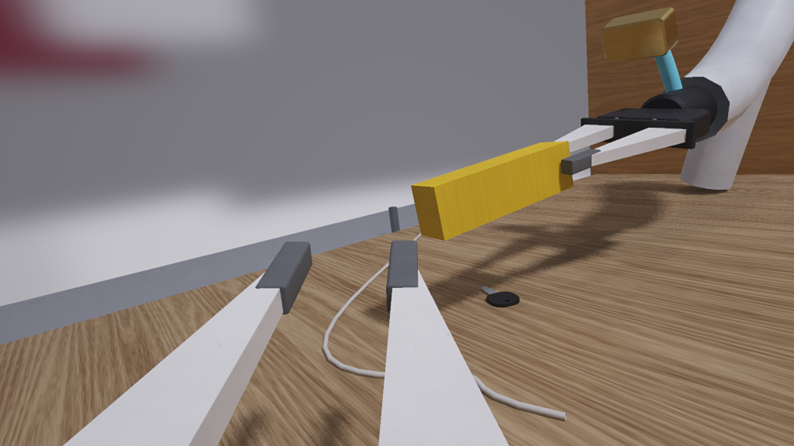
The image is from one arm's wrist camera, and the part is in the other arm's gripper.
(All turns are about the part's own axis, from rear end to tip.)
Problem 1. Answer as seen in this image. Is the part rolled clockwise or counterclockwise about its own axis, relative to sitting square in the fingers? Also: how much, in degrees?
7.3° counterclockwise
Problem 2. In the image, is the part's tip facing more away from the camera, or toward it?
toward
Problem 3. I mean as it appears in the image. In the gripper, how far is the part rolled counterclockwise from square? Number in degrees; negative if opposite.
7.3
